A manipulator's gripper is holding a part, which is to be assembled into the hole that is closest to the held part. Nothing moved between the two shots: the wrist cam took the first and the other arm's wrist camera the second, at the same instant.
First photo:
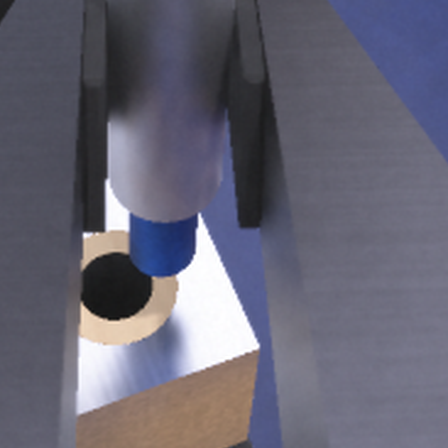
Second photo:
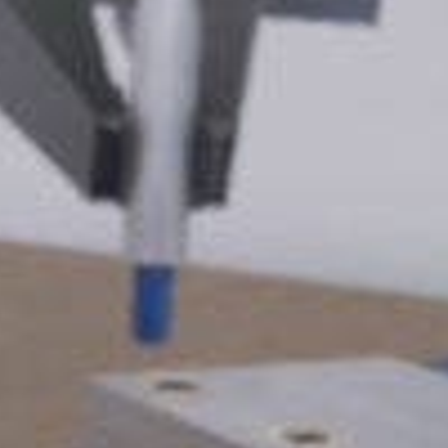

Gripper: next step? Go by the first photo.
Move the part 3.7 mm to the left. Then guide it straight in.
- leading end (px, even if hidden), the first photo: [162, 251]
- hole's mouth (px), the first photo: [115, 286]
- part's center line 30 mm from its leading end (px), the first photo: [170, 8]
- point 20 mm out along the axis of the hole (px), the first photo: [119, 136]
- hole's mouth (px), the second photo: [175, 385]
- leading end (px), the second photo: [149, 342]
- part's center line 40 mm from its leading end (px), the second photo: [166, 38]
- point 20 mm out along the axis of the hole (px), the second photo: [182, 236]
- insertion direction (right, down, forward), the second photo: [-0.04, 0.99, 0.15]
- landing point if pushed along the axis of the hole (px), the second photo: [147, 384]
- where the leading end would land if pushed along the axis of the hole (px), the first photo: [159, 290]

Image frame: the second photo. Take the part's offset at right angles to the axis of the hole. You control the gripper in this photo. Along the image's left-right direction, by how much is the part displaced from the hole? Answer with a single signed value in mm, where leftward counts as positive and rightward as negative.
+3.7 mm

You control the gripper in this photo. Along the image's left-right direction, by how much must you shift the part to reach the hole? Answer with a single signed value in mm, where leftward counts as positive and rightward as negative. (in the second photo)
-3.7 mm
